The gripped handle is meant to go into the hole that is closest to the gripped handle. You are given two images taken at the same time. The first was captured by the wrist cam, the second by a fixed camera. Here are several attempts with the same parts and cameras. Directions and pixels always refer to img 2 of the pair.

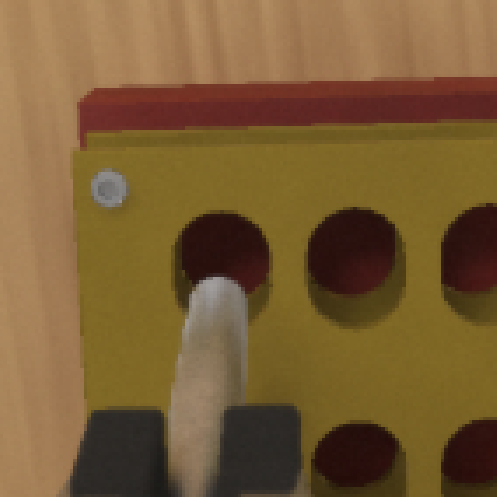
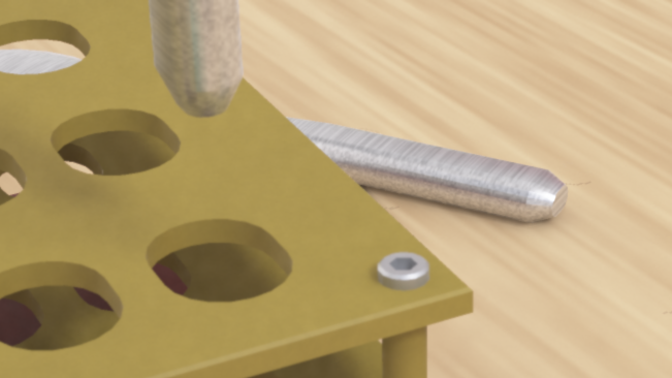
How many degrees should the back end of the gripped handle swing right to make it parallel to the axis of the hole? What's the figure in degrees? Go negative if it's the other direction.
0
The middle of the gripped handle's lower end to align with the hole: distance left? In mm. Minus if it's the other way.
-1
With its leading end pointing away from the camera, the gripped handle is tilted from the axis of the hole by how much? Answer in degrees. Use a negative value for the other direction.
0
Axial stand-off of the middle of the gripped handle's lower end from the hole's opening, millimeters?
18 mm

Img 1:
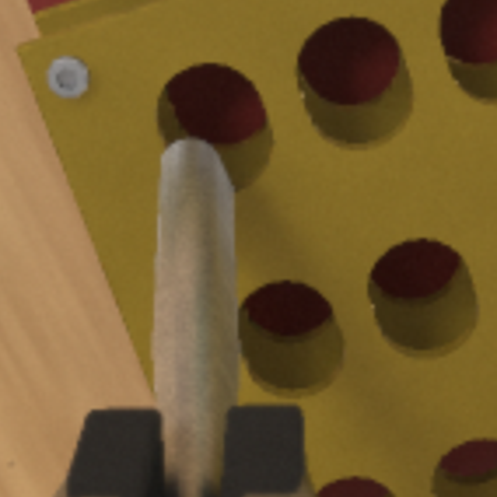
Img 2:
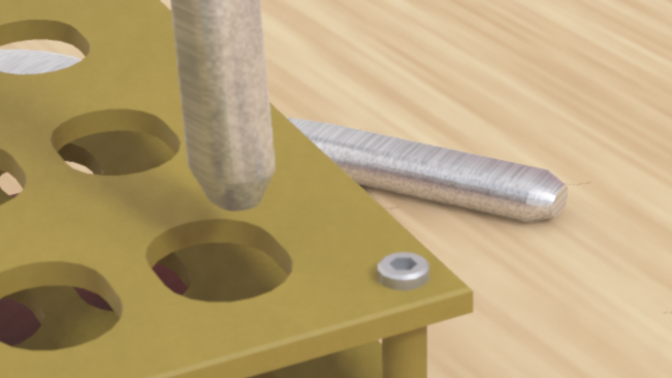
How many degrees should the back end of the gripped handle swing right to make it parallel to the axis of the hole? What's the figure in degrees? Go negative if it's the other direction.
2
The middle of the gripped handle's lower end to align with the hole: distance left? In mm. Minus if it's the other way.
2
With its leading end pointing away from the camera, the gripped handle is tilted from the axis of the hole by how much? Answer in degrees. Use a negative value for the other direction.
-8
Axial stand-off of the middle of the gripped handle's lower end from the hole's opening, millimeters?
5 mm
